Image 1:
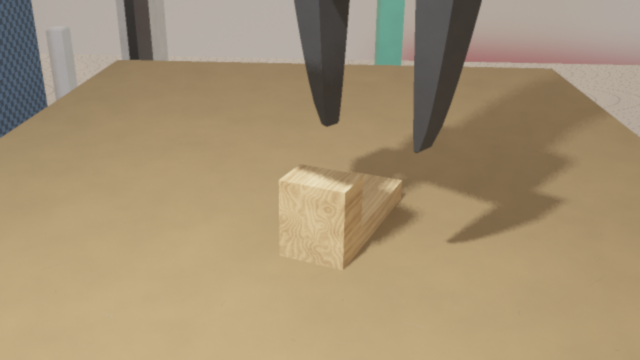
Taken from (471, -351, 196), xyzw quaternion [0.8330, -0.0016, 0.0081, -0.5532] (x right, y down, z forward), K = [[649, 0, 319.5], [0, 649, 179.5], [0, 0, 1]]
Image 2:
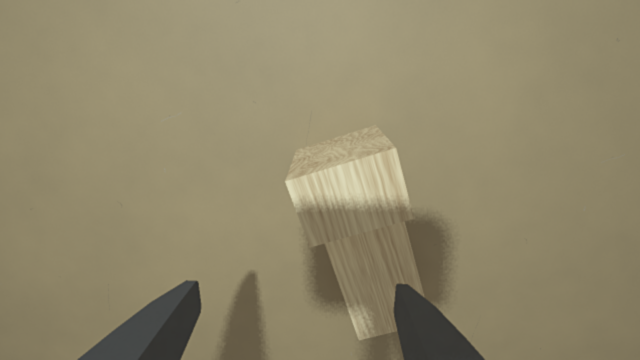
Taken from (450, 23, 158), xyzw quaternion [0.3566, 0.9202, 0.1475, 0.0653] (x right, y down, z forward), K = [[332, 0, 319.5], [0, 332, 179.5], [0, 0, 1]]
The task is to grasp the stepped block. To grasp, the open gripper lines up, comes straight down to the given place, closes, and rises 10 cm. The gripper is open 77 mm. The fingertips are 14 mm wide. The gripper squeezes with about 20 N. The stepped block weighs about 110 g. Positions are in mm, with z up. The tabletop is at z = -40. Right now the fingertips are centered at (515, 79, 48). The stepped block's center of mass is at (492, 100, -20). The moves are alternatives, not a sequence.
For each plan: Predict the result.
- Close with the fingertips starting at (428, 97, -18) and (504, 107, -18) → It slips out as the fingers close.
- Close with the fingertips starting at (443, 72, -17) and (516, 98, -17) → It's held firmly, and lifts cleanly.
